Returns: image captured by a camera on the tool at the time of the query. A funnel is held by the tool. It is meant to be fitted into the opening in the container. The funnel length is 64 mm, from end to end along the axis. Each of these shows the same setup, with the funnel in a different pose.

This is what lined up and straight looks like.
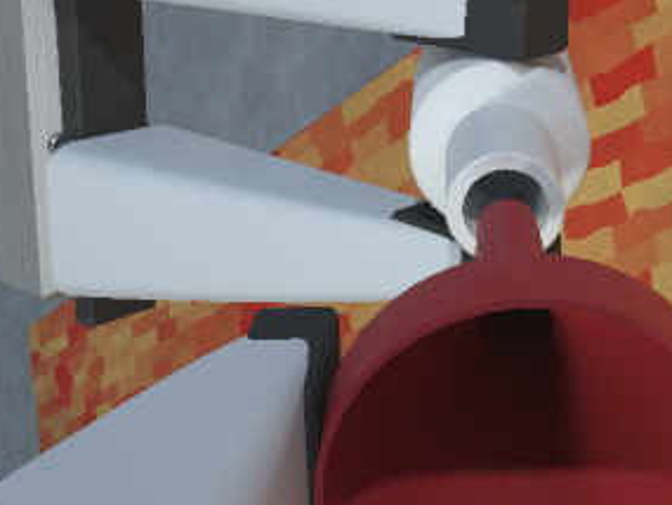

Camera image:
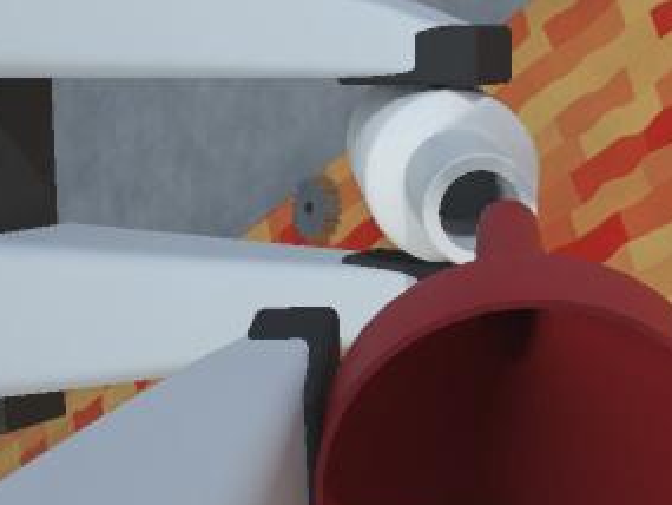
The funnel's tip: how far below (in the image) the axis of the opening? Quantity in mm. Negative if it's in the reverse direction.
-0.4

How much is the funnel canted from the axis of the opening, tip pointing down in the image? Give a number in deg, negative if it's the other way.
-10

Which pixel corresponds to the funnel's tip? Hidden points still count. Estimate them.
[507, 227]

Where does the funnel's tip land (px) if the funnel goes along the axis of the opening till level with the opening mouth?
[490, 208]

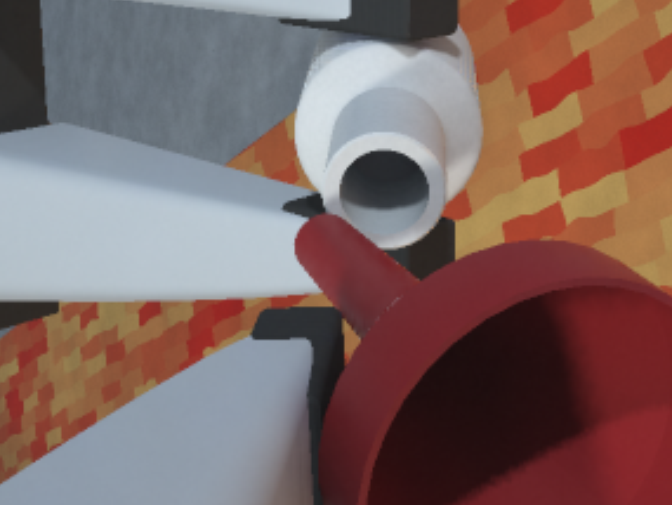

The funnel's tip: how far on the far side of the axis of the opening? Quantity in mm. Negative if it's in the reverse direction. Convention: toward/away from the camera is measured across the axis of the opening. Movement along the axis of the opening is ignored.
6.8

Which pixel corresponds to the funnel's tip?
[323, 243]

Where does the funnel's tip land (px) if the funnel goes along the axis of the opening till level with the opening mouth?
[325, 233]

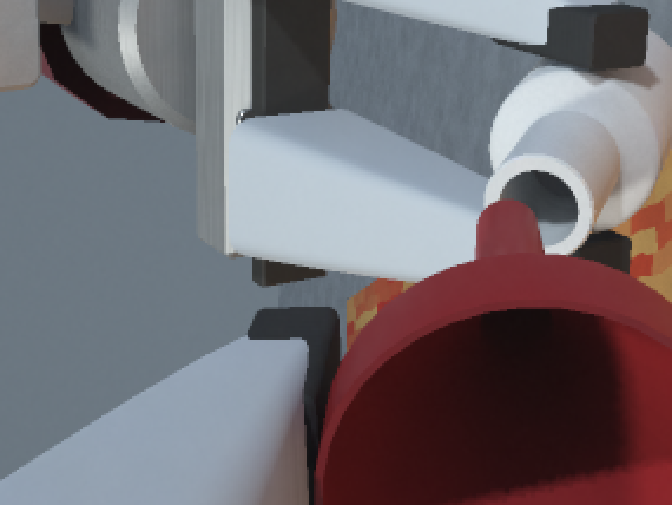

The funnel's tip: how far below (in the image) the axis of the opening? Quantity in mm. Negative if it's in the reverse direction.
-4.0

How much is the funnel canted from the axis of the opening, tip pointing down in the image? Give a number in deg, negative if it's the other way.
0

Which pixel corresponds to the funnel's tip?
[507, 227]

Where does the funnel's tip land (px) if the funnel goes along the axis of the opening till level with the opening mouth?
[537, 182]
